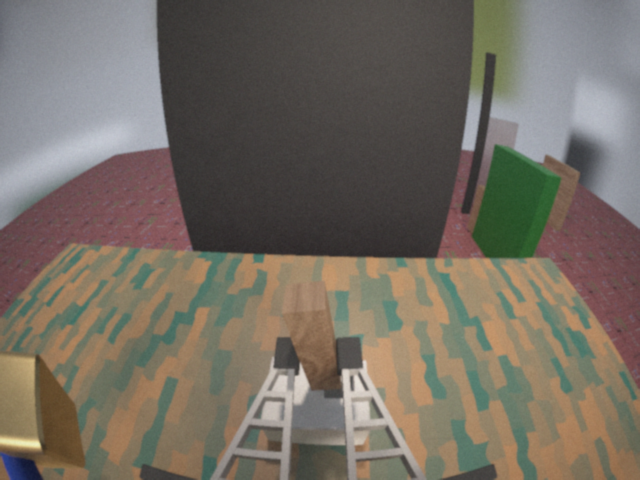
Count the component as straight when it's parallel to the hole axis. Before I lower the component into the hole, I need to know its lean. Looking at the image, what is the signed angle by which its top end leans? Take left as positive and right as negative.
9°

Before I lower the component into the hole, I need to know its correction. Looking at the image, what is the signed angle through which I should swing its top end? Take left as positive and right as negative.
-9°

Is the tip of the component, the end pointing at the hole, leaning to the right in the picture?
Yes

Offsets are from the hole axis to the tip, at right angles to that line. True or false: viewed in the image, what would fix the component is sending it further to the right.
True

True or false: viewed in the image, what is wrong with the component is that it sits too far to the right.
False
